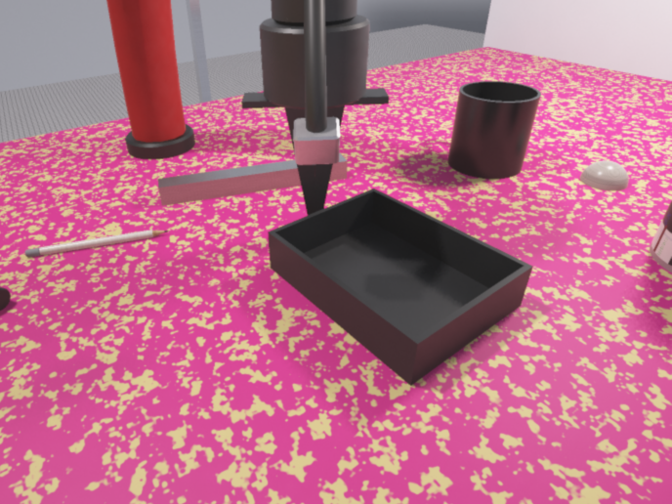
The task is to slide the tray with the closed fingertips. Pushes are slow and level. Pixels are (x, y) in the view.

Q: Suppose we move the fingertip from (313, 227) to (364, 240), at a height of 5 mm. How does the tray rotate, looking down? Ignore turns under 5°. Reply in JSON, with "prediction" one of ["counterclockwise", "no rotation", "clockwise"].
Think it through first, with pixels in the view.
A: In the view, it goes mostly right.
The center of mass is at (387, 273). Projected to the push's height, it's at (387, 280).
The push's line passes above the center of mass.
Pushing right, above the center of mass, turns it clockwise.
Answer: {"prediction": "clockwise"}
